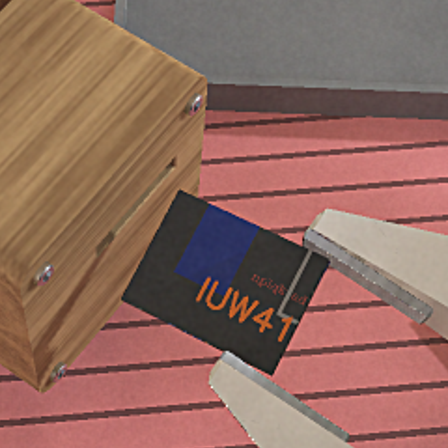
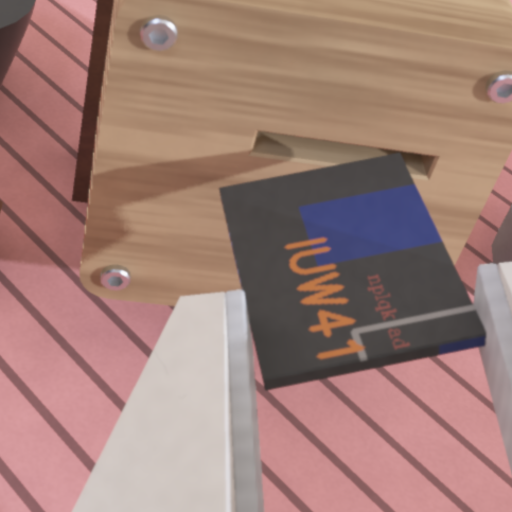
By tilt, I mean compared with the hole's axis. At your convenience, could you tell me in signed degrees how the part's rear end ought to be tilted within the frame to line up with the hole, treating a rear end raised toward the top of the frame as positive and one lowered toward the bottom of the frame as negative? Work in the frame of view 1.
-6.9°

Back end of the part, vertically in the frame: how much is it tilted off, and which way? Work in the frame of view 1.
6.9°, up

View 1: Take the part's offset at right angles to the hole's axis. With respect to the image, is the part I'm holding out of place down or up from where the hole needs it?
down

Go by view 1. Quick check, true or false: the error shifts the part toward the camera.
True
